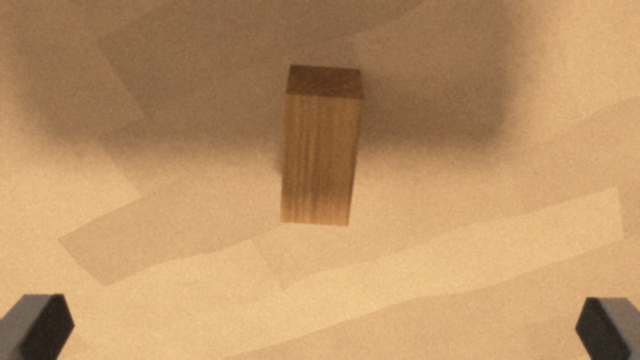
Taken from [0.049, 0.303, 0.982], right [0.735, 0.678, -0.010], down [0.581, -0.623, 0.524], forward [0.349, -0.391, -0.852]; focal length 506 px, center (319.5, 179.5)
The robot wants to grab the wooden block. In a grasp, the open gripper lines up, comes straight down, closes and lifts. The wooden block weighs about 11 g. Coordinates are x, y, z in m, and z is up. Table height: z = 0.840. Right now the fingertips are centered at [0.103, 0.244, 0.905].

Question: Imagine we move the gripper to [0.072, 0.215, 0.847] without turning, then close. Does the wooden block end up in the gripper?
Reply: No.
